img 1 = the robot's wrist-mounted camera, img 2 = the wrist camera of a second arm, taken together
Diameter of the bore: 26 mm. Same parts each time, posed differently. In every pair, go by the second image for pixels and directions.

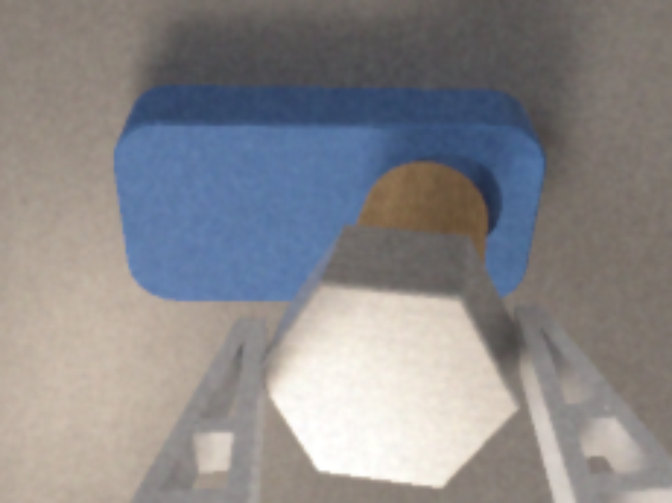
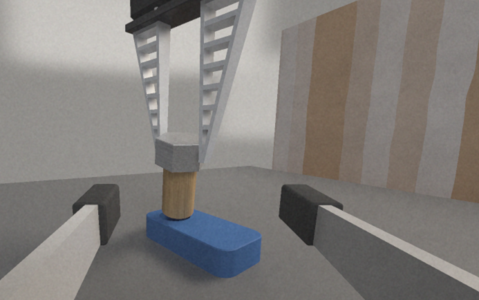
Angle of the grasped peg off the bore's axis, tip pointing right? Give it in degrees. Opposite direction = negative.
-2
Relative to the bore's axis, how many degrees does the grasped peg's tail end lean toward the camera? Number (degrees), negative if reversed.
14
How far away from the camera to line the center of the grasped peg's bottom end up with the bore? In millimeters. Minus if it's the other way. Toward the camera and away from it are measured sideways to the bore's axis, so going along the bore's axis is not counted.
3.6

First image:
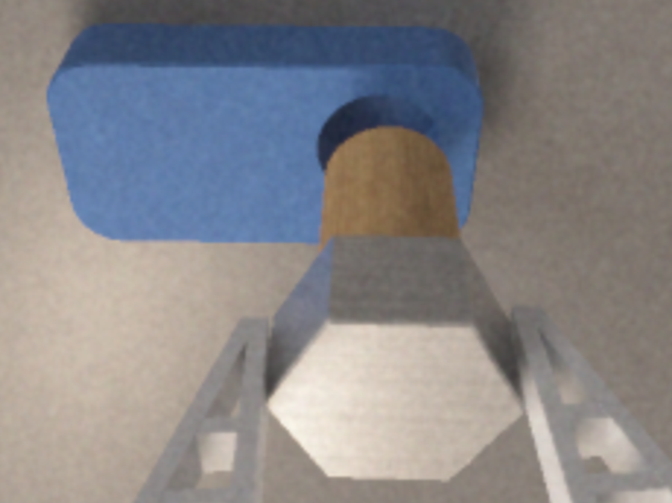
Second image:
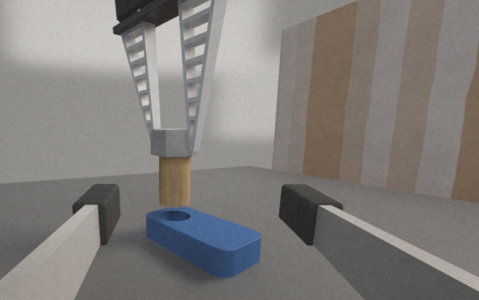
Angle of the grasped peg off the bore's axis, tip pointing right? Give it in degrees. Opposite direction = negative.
1
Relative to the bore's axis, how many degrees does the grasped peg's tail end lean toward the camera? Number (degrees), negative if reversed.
2
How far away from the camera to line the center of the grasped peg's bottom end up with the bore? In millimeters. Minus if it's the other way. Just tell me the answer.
-1.9
